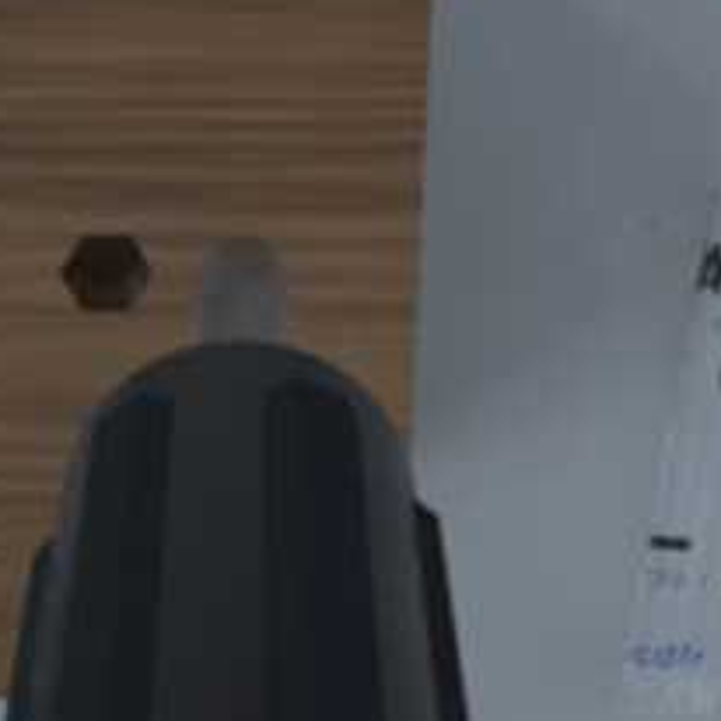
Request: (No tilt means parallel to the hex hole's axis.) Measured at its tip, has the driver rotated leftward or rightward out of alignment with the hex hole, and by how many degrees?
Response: Rightward, 4°

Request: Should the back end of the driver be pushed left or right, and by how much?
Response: Right, 4°

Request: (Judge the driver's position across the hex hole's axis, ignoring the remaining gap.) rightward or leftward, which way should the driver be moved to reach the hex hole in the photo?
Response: leftward

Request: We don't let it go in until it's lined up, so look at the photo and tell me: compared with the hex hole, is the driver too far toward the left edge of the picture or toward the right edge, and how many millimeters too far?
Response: Toward the right edge, 10 mm

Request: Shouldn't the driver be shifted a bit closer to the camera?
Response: No

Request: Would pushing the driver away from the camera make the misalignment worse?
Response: No

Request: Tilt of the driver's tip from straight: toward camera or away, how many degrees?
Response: Away, 2°

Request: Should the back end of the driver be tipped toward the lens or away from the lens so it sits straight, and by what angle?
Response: Away from the lens, 2°

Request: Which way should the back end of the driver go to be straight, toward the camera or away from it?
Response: Away from the camera, by 2°.
